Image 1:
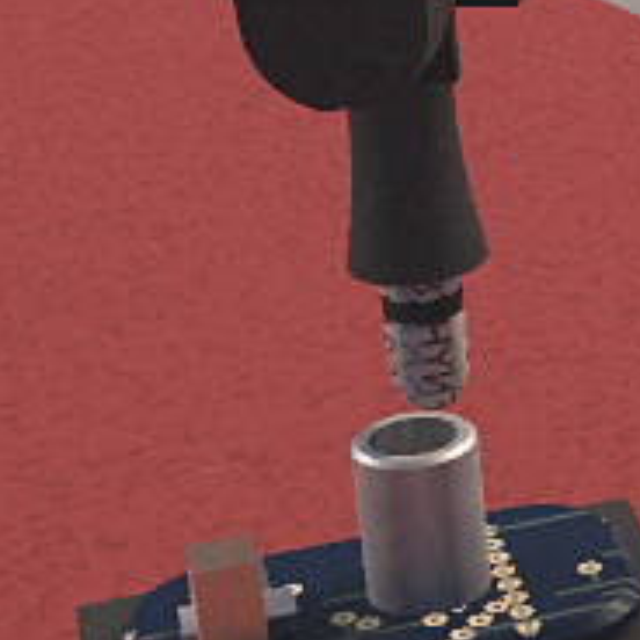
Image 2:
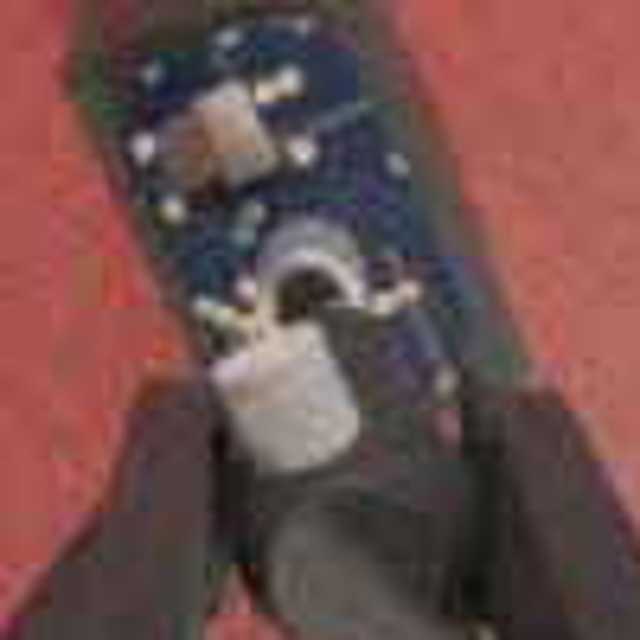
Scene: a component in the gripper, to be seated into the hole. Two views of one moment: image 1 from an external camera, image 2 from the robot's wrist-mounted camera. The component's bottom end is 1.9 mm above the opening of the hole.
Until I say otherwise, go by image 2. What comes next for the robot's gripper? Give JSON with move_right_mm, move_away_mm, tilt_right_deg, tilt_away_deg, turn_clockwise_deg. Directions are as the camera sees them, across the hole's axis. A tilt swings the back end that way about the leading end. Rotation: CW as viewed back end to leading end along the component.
{"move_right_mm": -1.9, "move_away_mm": -1.2, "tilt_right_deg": 0, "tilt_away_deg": 0, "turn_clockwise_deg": 0}
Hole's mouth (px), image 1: (413,436)
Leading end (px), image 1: (433,400)
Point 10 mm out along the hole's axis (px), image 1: (400,309)
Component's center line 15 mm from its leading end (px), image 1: (412,208)
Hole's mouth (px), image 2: (310,307)
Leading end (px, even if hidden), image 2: (336,327)
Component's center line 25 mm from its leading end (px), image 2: (344,428)
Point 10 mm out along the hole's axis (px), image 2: (311,343)
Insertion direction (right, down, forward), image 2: [0.02, -0.16, 0.99]
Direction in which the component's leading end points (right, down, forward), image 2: [0.02, -0.15, 0.99]
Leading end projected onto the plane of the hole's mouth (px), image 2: (335,321)
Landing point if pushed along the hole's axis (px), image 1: (436,423)
